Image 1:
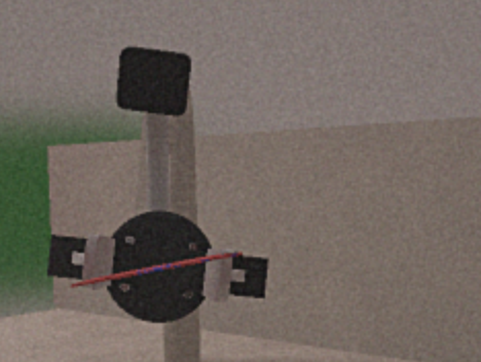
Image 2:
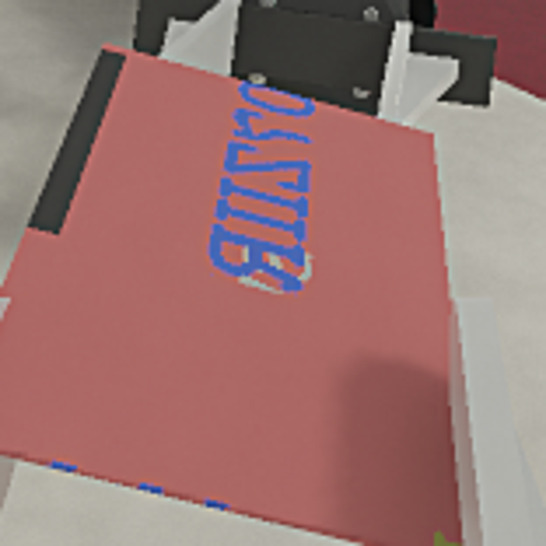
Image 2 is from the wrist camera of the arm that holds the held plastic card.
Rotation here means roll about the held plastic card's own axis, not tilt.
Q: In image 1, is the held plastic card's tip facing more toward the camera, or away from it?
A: Toward

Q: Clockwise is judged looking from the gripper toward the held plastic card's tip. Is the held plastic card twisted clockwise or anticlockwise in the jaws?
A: Clockwise

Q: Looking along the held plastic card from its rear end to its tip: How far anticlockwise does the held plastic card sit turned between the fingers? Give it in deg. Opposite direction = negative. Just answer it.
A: -17
